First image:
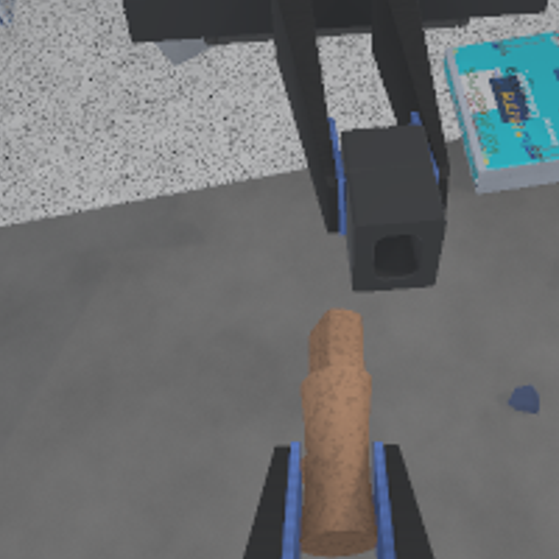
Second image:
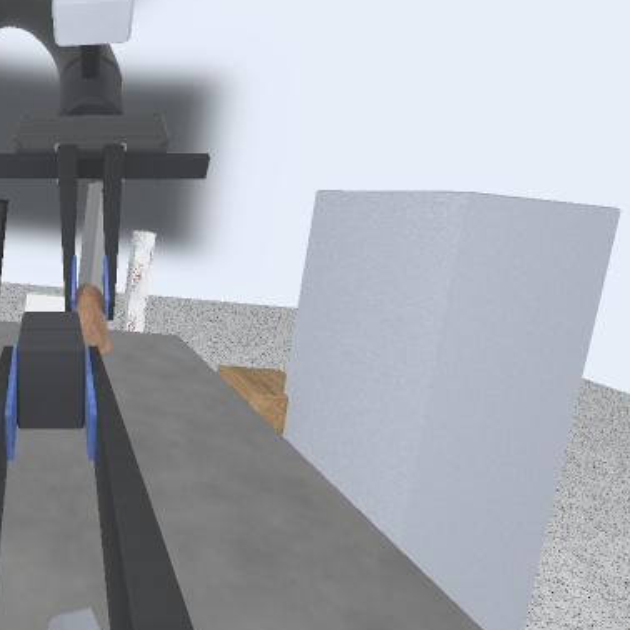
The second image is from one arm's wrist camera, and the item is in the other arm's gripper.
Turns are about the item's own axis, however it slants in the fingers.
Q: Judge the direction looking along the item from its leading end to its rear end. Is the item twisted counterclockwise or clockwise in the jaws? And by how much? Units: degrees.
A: Counterclockwise, 23°

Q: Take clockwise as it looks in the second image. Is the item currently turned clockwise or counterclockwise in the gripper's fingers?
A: Counterclockwise

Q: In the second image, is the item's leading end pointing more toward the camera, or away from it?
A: Toward

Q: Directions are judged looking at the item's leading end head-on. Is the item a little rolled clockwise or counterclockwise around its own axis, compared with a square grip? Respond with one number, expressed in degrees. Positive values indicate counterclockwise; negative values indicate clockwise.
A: 23
